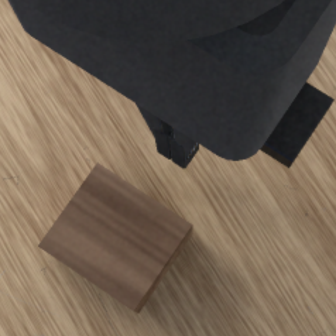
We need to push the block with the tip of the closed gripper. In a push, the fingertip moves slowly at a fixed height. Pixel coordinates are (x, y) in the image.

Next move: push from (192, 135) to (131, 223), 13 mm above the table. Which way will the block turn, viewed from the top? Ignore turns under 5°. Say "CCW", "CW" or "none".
none

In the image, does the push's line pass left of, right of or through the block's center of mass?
Through it

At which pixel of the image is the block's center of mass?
(118, 240)

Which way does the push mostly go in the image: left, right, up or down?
down
